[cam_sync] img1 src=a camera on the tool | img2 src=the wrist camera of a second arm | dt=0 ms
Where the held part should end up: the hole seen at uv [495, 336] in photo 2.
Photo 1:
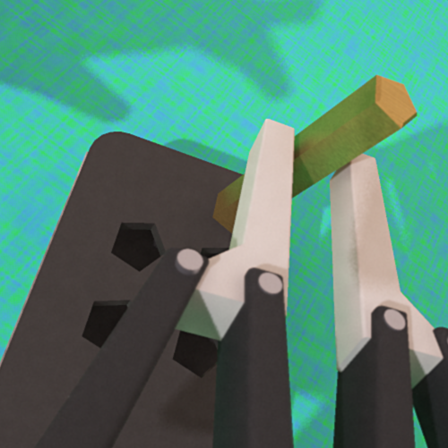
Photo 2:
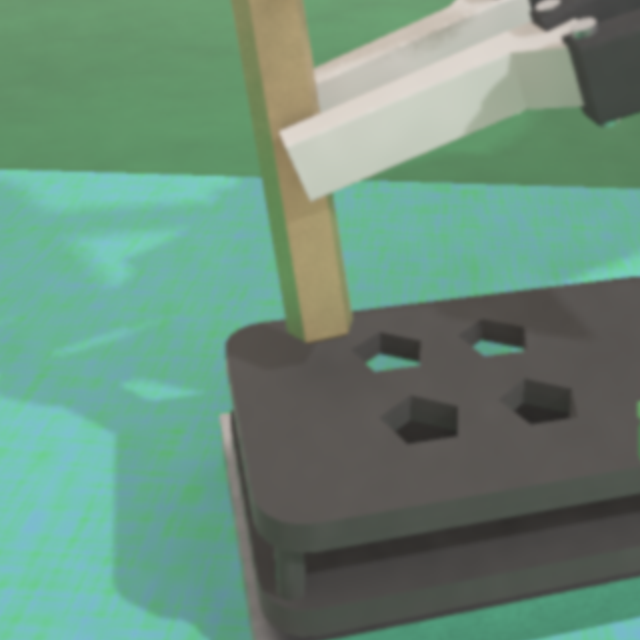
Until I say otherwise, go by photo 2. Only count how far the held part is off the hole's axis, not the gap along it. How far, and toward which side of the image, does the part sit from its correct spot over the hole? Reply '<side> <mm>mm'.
left 36.9mm
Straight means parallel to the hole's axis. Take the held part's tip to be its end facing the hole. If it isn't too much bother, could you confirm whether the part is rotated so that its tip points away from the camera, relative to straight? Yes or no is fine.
No
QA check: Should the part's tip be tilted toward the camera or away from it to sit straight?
The tip should be tilted 10.1° away from the camera.
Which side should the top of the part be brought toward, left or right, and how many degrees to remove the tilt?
Right, 8.7°
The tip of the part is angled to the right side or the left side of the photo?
It is angled to the right side.
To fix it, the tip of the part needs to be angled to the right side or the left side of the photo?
It needs to be angled to the left side.
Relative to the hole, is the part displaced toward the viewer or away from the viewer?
Toward the viewer
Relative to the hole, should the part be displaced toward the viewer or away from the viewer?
Away from the viewer
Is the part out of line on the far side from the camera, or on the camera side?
On the camera side, 13.6 mm.
